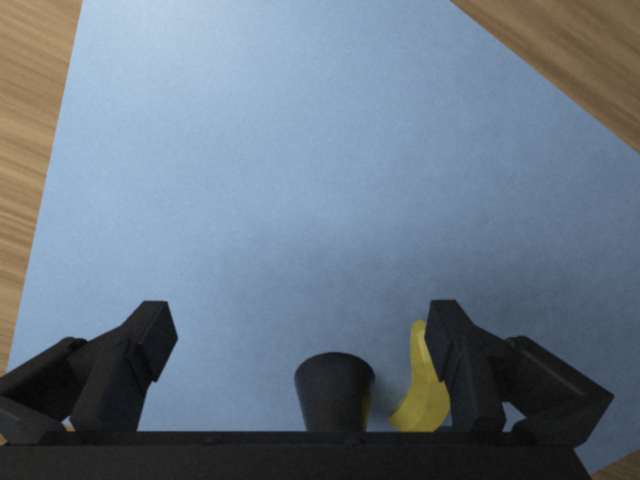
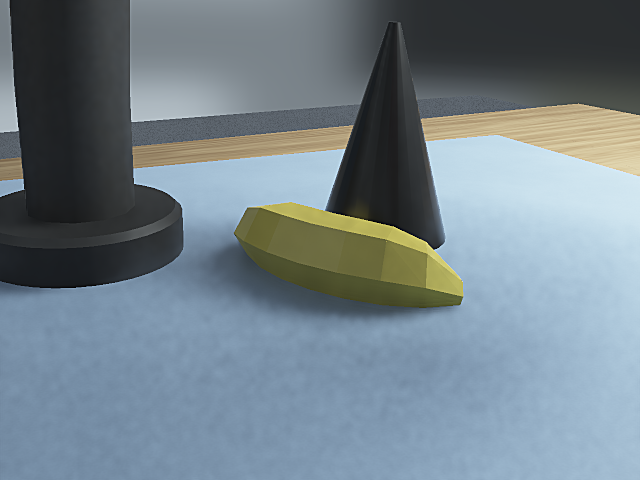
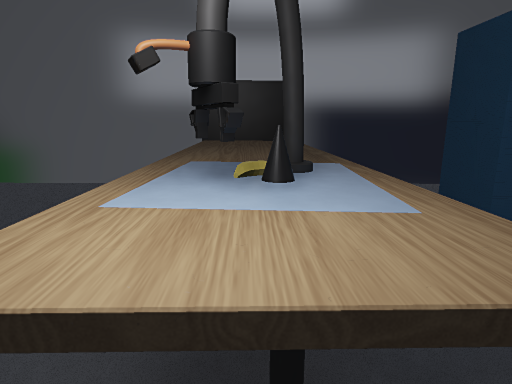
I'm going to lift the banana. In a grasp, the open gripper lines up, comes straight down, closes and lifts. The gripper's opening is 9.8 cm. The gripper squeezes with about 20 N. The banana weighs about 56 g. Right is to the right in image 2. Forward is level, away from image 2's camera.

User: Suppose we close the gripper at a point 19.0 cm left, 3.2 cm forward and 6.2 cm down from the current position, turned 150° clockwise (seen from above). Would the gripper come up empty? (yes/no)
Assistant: yes
